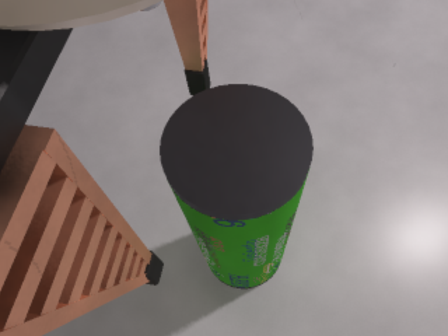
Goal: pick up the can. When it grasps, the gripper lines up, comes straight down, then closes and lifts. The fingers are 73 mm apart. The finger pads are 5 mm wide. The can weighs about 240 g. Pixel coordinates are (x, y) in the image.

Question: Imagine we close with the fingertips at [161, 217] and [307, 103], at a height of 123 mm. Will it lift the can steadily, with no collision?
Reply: Yes.
